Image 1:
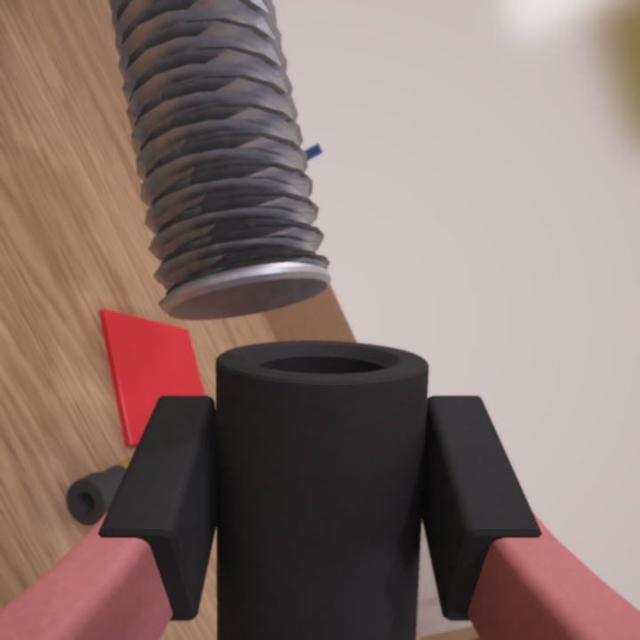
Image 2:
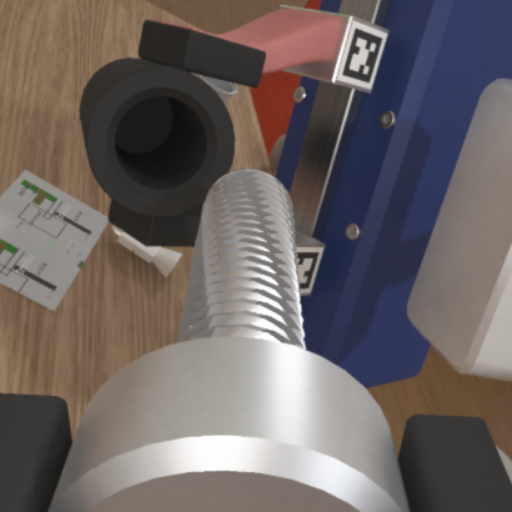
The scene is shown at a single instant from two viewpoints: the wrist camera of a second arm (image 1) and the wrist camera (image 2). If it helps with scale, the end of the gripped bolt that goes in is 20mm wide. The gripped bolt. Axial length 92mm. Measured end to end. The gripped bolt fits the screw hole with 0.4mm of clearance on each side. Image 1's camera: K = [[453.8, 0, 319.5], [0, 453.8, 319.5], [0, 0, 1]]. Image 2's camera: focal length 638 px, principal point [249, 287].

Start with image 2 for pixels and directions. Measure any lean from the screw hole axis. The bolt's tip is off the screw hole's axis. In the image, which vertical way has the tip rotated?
Up

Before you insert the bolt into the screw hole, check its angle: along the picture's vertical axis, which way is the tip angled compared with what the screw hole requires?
Up

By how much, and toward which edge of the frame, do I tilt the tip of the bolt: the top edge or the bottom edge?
9° toward the bottom edge

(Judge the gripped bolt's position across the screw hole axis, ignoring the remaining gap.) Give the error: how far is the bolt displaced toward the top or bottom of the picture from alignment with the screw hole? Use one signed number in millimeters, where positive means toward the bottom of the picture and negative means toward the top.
+13.1 mm

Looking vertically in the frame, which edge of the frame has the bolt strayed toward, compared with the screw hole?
The bottom edge

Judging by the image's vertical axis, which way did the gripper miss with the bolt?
Down

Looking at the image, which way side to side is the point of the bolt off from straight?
Right

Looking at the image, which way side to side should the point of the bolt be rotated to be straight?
Left

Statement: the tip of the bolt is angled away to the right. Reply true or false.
true

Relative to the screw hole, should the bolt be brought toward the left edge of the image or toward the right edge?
It should be brought toward the left edge.

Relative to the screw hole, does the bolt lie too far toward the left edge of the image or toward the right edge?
It lies too far toward the right edge.
